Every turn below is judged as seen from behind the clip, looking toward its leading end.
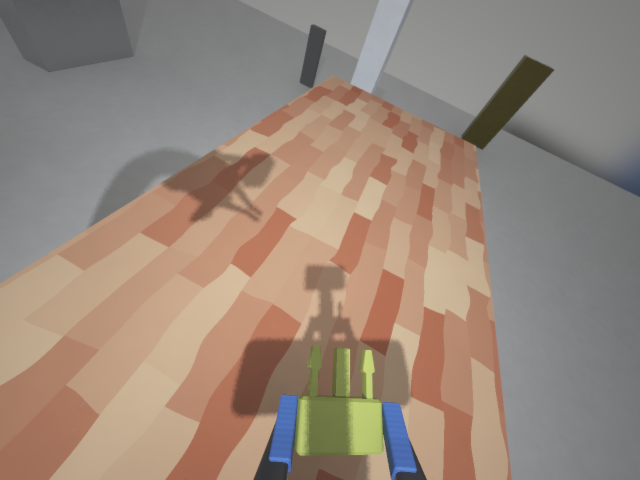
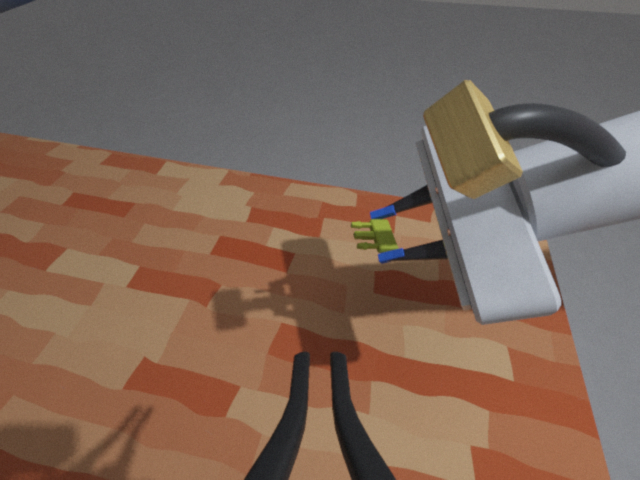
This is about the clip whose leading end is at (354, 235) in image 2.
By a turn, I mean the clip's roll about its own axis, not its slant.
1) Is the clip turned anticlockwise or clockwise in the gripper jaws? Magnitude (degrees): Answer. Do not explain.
clockwise, 15.1°
